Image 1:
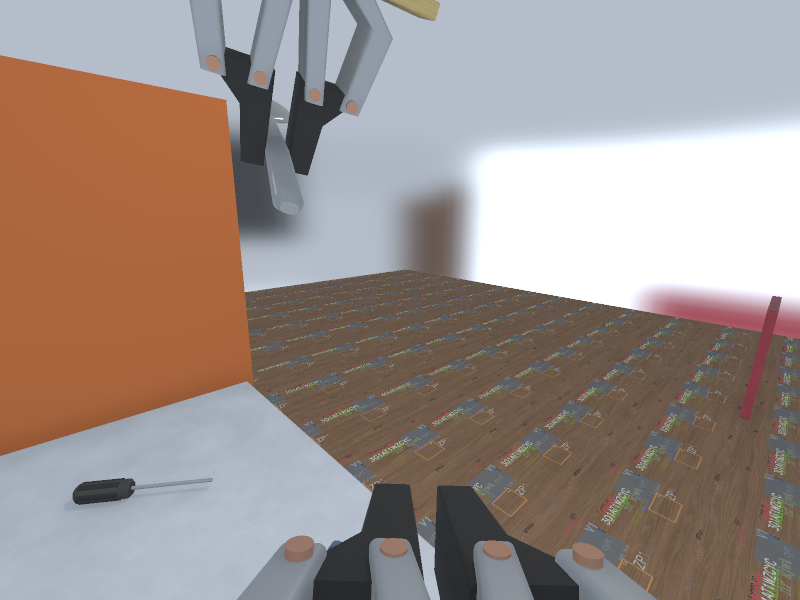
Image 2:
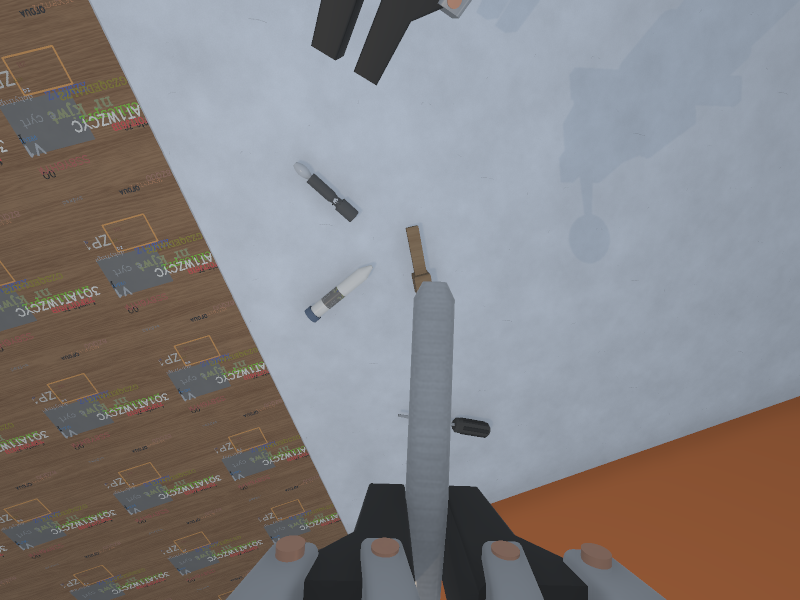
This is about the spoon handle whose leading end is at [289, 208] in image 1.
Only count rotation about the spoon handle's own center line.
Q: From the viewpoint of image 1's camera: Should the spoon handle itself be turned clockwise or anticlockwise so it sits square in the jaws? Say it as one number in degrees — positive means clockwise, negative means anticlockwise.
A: -4.9

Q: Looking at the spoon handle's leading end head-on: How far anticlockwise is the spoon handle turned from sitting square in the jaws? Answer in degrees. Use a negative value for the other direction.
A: -4.9

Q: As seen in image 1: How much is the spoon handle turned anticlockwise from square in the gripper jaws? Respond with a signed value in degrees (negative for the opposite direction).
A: -4.9
